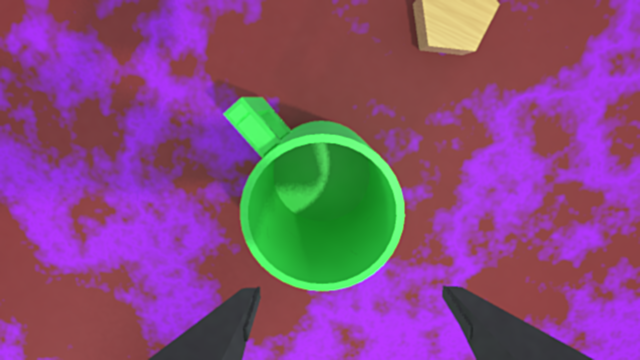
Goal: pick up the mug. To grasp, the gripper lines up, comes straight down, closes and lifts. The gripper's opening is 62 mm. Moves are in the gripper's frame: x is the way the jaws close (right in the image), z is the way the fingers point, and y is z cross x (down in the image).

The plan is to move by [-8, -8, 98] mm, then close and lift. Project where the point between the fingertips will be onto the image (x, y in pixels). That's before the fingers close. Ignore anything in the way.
[324, 194]

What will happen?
A finger hits the mug on the way in.
